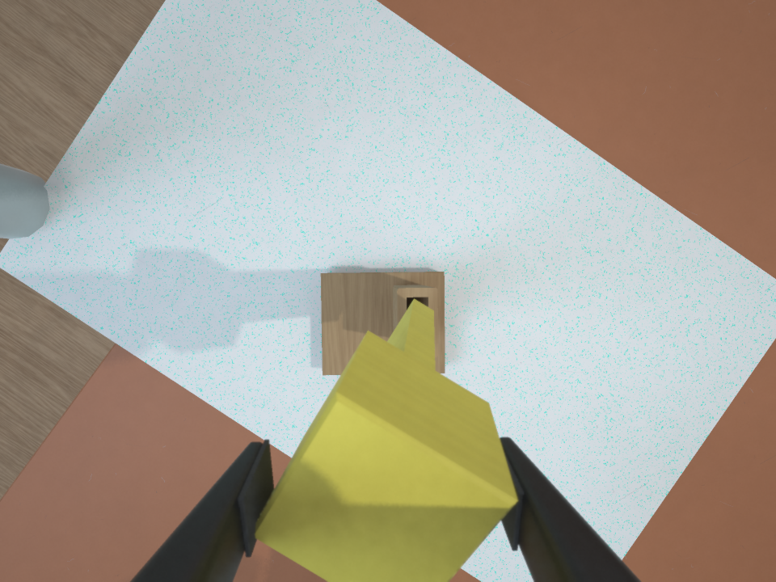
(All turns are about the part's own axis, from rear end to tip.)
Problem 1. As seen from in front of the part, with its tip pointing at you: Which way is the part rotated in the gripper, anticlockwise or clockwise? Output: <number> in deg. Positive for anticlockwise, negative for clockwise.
31
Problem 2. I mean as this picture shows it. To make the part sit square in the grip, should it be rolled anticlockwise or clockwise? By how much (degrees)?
anticlockwise, 31°
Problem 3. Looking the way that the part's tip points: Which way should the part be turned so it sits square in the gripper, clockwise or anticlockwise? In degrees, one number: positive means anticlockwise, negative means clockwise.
31
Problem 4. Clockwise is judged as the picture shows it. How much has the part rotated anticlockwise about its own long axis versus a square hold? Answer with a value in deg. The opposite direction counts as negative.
-31
